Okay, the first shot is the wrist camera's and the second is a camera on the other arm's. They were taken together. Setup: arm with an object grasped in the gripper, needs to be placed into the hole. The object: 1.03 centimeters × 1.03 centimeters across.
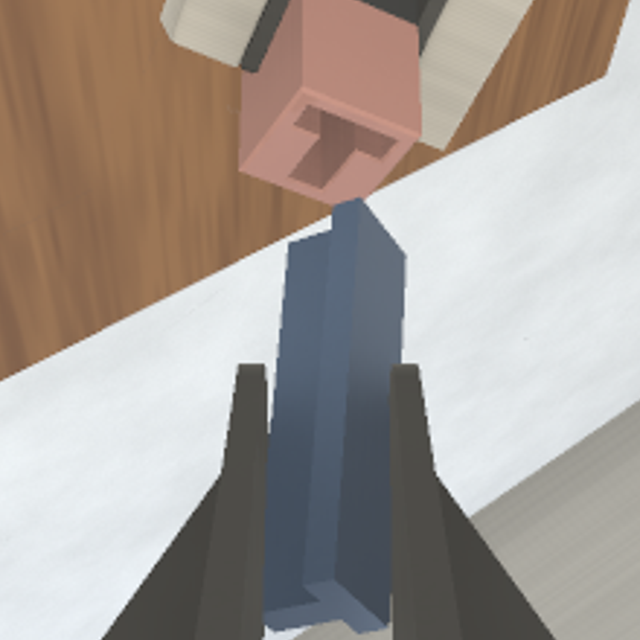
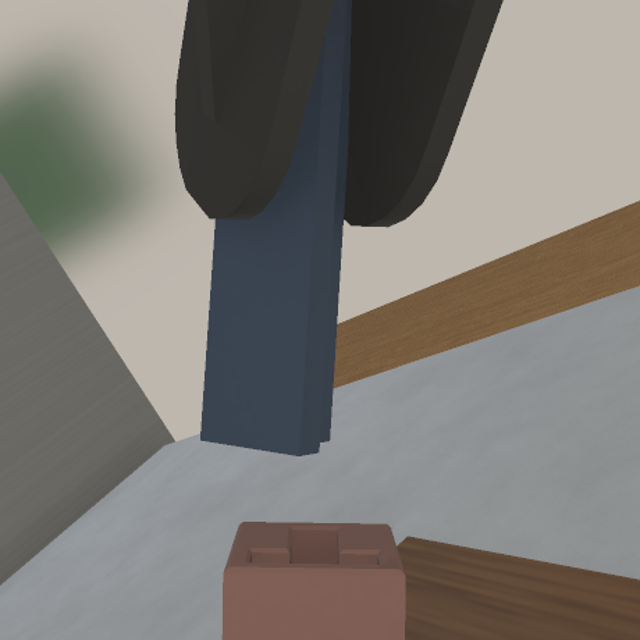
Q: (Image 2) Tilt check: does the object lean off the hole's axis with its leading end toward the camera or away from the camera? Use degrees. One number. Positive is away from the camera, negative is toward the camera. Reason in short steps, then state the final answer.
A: If it were straight, the object would be seen about 80° from end-on
It's seen about 82° from end-on
Its tail end leans 82 - 80 = 2° away from the camera, so its leading end points toward the camera
Final answer: -2

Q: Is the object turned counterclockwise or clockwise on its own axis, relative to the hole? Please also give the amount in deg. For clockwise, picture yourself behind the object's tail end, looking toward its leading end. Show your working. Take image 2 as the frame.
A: Across its leading end, its midline runs from (235, 436) to (331, 450)
Matched to the hole, that would run from (224, 439) to (339, 446)
So it's rolled about 32° clockwise
Final answer: clockwise, 32 deg

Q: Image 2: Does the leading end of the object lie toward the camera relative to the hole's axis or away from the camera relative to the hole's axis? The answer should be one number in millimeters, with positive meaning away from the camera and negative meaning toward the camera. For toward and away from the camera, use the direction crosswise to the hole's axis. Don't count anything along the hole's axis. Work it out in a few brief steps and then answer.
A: Image 2: leading end at (281, 443), hole at (314, 543)
Image 1: leading end at (340, 240), hole at (329, 155)
Let g be the gap along the axis, d the offset away from image 2's camera, and s the offset to the right in image 2
s ≈ -3.0 mm
In image 2 it looks 8.5 mm out along the axis: 0.96 g + 0.28 d + 0.01 s = 8.5
In image 1 it looks 1.2 mm across the axis (right is positive): -0.47 d - 0.88 s = 1.2
Solving: g = 8.0 mm, d = 3.1 mm
Final answer: 3.1

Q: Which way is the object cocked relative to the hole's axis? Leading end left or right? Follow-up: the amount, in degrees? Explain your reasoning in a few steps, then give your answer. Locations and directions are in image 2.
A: Leading end at (281, 443)
20 mm back along its center line: (296, 220)
If it were straight, that would be at (284, 218)
The difference has a component of 11.5 px right
At about 11.13 px/mm, that's 11.5 / 11.13 = 1.0 mm
Its tail end leans asin(1.0 / 20) = 3° that way, so its leading end points left
Final answer: left, 3 deg
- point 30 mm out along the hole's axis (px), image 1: (329, 391)
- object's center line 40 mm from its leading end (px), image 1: (314, 580)
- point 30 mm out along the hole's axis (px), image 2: (318, 193)
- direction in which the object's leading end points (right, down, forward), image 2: [-0.06, 1.00, -0.05]
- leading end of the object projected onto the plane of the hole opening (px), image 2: (280, 533)
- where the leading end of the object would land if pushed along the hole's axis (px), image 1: (339, 182)

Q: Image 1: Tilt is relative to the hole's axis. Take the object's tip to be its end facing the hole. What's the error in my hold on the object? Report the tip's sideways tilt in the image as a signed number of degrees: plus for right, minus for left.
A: 4°

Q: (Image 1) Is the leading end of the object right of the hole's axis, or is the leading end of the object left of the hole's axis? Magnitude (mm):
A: right, 1.1 mm

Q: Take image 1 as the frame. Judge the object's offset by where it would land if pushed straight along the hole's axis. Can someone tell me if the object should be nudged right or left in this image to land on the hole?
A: It should be nudged left.
